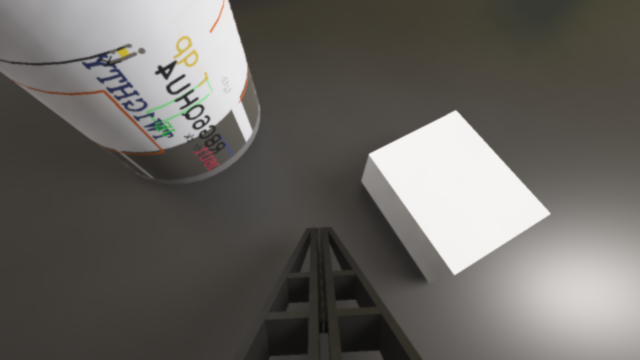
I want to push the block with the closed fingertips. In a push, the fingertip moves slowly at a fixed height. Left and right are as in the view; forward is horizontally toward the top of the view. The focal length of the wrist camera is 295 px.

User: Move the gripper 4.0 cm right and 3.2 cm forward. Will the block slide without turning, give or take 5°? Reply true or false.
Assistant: false
